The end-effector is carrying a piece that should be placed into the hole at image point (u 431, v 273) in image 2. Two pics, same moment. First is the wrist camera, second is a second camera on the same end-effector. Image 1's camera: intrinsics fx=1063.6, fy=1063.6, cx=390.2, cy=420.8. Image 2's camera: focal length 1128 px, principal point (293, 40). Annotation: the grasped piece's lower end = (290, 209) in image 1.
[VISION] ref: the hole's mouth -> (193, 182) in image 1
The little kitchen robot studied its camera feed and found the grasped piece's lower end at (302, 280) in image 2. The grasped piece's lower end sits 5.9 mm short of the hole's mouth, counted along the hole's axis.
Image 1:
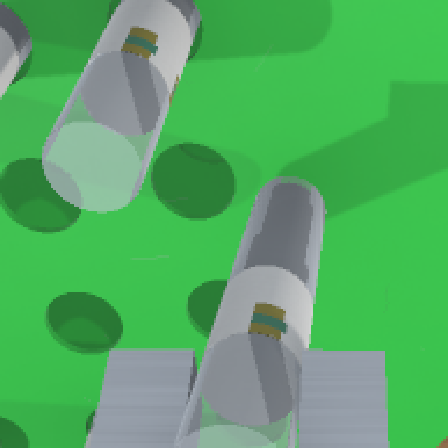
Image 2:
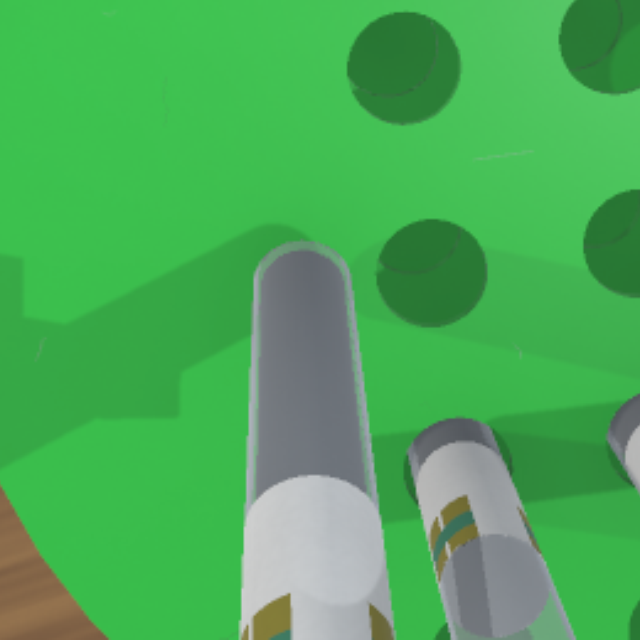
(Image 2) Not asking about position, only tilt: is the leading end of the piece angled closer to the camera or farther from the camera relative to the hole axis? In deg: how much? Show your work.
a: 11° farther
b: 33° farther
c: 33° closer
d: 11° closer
Leading end at (302, 280)
50 mm back along its center line: (315, 595)
If it were straight, that would be at (315, 484)
The difference has a component of 115.0 px farther from the camera
At about 11.56 px/mm, that's 115.0 / 11.56 = 9.9 mm
Its tail end leans asin(9.9 / 50) = 11° that way, so its leading end points closer to the camera
So: d
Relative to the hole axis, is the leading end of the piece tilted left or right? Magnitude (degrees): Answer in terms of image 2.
3° right
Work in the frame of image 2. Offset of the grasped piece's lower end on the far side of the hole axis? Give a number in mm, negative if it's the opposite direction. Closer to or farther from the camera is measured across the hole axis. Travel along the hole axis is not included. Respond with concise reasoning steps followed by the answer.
Image 2: leading end at (302, 280), hole at (431, 273)
Image 1: leading end at (290, 209), hole at (193, 182)
Let g be the gap along the axis, d the offset away from image 2's camera, and s the offset to the right in image 2
s ≈ -16.2 mm
In image 2 it looks -5.2 mm out along the axis: 0.34 g + 0.93 d + 0.15 s = -5.2
In image 1 it looks -0.6 mm out along the axis: 0.49 g - 0.74 d + 0.46 s = -0.6
Solving: g = 6.1 mm, d = -5.2 mm
So: -5.2
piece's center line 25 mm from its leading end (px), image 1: (278, 261)
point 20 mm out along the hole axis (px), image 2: (455, 331)
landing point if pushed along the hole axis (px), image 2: (301, 265)
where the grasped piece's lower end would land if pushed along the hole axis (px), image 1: (292, 192)
